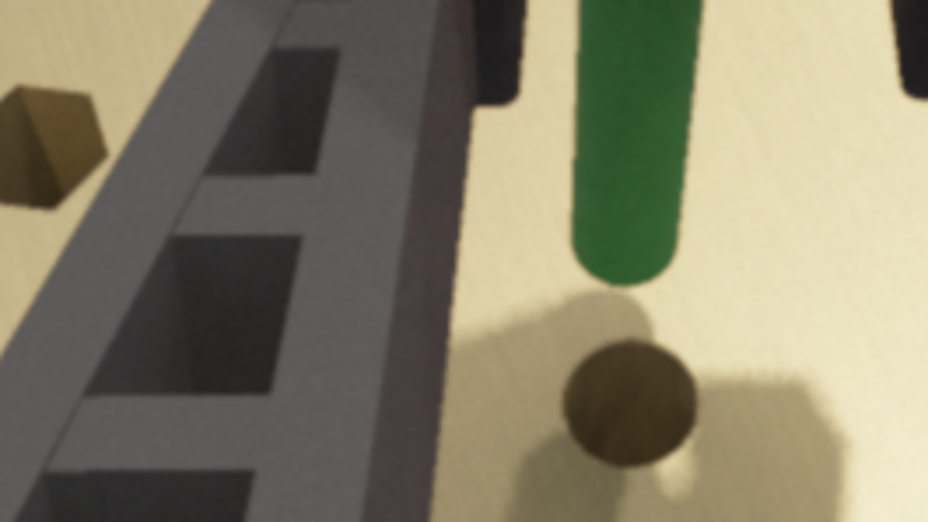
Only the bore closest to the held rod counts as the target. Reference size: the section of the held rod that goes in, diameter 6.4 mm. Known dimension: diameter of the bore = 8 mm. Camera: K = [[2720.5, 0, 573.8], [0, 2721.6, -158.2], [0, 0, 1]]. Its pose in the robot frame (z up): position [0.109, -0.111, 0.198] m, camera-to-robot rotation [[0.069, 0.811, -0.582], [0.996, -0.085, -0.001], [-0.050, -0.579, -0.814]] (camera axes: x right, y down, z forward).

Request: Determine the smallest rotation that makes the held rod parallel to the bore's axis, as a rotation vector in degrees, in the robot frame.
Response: [4, -1, 0]

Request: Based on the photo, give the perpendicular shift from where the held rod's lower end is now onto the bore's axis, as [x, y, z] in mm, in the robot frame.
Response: [5.8, -0.4, 0.0]
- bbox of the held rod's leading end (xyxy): [582, 206, 665, 281]
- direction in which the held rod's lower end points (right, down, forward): [-0.02, 0.57, 0.82]
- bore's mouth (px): (630, 402)
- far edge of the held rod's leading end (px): (621, 206)
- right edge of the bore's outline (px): (697, 396)
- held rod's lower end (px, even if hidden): (624, 243)
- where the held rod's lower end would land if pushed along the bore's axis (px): (629, 311)

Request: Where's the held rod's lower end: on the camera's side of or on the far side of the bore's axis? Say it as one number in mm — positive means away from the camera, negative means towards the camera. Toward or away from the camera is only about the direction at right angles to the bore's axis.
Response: 5.8

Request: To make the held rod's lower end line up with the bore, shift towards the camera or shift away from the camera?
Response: towards

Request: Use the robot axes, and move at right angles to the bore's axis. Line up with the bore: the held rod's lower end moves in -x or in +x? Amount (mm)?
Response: 5.8 mm +x

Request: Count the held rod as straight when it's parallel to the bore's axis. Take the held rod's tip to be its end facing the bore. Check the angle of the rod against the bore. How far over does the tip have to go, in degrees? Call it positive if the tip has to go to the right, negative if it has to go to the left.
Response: +4°

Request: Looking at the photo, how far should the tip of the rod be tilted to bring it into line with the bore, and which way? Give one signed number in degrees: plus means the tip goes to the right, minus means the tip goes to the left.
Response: 4°

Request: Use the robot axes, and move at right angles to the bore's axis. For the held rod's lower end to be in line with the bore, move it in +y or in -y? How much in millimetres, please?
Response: 0.4 mm -y
